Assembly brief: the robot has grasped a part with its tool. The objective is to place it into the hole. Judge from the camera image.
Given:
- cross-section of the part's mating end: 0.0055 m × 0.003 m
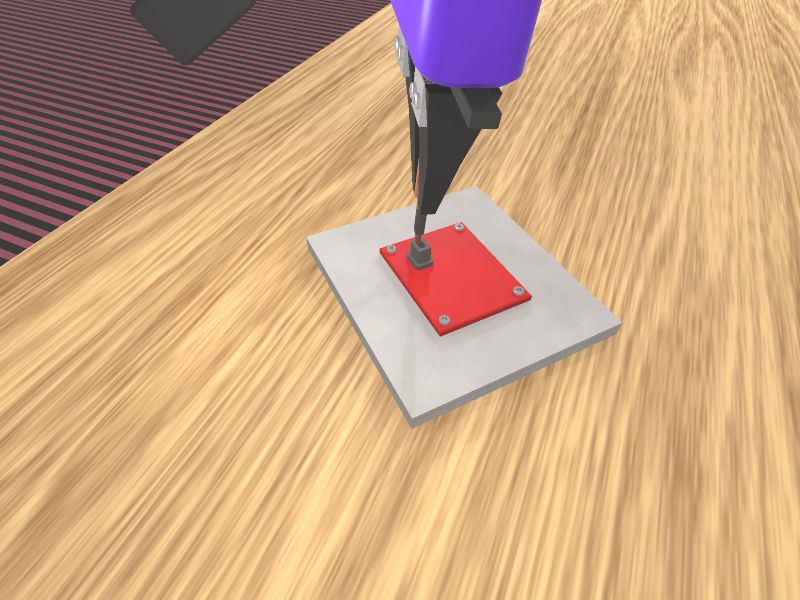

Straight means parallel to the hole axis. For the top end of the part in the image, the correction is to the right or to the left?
left

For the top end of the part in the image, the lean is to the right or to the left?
right

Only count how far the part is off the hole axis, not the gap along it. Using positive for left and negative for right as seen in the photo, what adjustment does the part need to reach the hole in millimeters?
-2.1 mm

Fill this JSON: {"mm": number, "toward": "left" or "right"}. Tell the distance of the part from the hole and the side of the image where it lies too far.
{"mm": 2.1, "toward": "left"}

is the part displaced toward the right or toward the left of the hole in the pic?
toward the left
